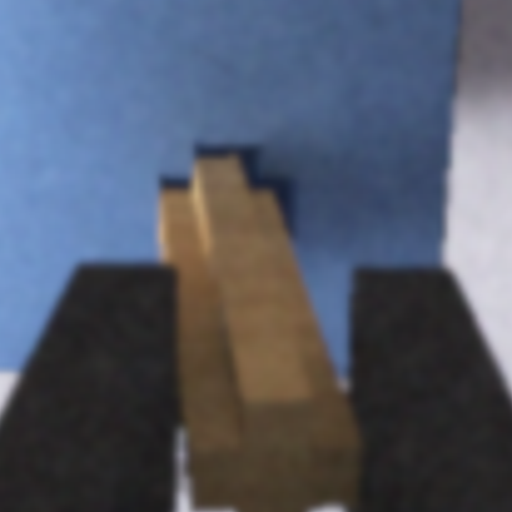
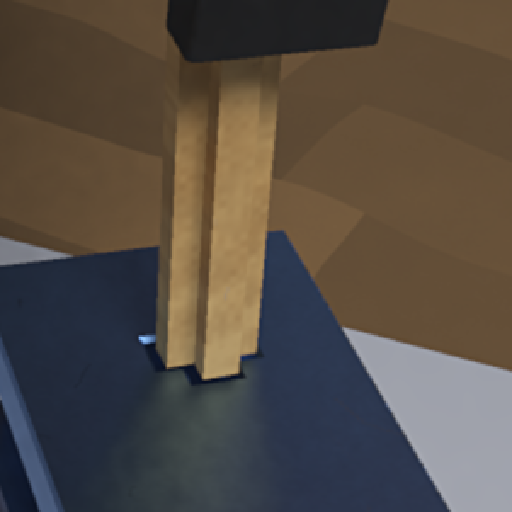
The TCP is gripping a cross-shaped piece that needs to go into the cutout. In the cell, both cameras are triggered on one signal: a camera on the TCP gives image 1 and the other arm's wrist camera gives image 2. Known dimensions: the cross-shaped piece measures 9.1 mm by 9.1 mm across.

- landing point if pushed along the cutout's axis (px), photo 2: [205, 353]
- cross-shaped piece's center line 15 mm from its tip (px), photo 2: [214, 213]
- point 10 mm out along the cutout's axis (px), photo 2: [211, 261]
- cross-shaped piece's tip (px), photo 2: [205, 350]
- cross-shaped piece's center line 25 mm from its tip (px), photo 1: [237, 311]
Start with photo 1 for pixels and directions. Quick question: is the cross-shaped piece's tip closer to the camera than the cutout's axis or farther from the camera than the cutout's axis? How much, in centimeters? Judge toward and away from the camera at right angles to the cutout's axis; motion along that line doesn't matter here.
0.0 cm
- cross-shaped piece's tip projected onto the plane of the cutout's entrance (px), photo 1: [215, 210]
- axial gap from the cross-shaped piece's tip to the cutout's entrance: 0.0 cm
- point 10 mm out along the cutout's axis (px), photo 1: [230, 249]
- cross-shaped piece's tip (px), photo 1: [215, 212]
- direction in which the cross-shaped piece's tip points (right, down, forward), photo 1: [-0.08, -0.29, 0.95]
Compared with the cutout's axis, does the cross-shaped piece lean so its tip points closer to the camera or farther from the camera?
farther
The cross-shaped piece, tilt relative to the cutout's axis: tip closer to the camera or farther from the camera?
farther
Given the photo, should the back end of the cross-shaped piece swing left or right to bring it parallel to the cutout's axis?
left
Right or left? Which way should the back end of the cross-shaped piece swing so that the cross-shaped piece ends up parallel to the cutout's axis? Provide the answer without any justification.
left
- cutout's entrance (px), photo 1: [228, 210]
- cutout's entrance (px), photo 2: [201, 347]
